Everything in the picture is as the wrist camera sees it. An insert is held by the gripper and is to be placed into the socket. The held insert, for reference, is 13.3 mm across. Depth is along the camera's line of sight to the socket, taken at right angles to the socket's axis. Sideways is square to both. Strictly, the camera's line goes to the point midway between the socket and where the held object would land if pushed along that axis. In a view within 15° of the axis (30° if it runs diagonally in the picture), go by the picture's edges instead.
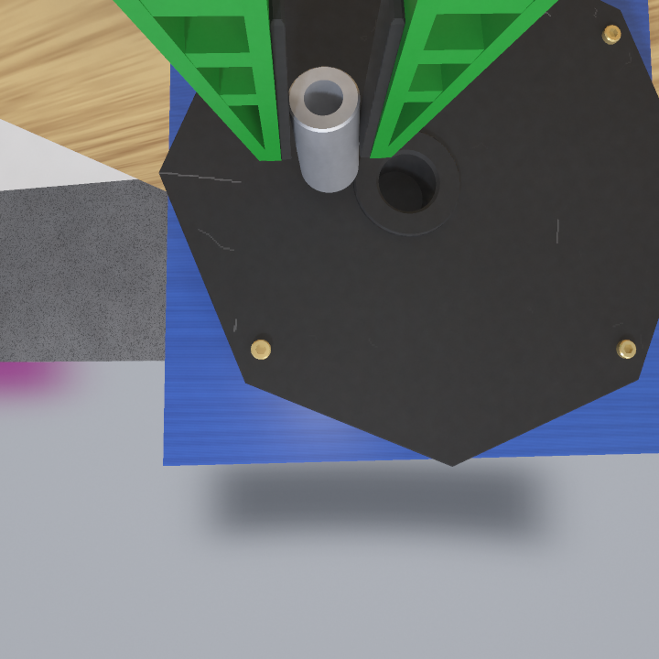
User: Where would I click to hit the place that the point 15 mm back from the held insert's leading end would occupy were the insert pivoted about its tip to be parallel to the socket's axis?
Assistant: [338, 136]

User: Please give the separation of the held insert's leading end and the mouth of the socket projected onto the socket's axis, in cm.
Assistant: 0.24

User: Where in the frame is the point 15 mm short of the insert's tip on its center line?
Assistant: [326, 128]

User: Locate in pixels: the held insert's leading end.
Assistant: [329, 165]

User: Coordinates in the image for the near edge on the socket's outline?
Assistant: [395, 206]

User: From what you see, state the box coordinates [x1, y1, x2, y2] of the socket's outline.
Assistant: [379, 152, 436, 210]

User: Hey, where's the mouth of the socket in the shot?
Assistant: [408, 181]

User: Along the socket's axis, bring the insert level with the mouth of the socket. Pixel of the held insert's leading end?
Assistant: [328, 169]

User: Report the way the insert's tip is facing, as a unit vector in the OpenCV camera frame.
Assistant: [0.04, 0.18, 0.98]

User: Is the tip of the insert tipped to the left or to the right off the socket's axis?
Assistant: Right

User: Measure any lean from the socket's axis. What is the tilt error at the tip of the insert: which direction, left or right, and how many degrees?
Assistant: Right, 11°

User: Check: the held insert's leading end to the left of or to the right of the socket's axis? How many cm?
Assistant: 1.80 cm left

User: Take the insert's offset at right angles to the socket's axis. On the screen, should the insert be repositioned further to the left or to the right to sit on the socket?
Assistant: It should be repositioned further to the right.

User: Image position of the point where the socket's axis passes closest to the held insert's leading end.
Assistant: [411, 177]
